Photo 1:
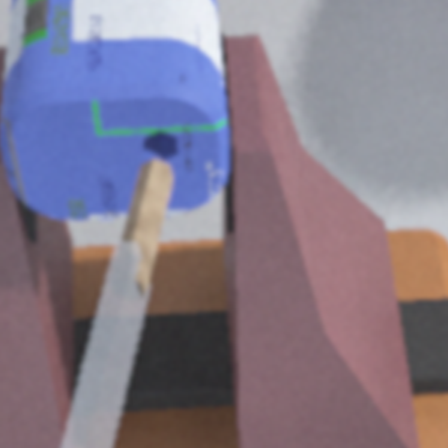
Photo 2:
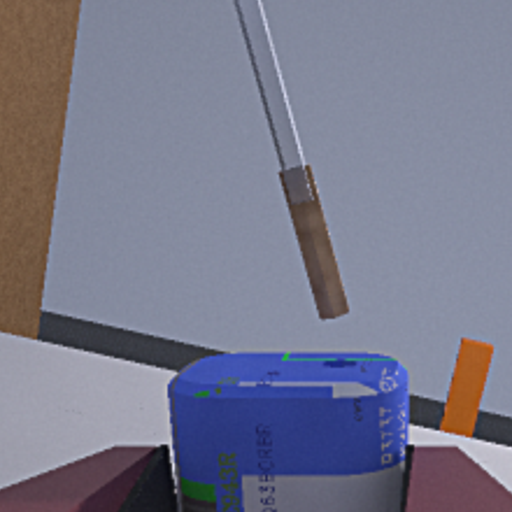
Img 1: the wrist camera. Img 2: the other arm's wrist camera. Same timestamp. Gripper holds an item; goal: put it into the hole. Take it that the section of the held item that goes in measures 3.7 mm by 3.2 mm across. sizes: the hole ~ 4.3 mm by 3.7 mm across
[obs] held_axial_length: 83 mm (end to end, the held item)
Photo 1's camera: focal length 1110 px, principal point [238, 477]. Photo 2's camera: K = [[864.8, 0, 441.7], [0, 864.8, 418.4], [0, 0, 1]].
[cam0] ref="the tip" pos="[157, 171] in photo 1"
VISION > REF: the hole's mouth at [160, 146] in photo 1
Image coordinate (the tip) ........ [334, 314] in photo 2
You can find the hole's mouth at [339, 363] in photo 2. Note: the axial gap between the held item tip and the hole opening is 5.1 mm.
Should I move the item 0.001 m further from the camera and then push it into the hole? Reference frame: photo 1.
Not yet. Swing the item's tail end 12° to the right and 7° nearer to the camera, pivoting on its tip. Twist it 7° clockwise, as seen from its tail end. Then make that move, and slide it straight in.
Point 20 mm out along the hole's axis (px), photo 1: [166, 280]
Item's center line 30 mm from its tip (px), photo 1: [95, 415]
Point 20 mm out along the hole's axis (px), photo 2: [332, 169]
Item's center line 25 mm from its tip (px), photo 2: [266, 66]
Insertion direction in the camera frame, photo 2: [0.00, 0.96, 0.27]
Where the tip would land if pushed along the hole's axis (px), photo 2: [336, 361]
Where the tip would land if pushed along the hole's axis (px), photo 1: [156, 139]
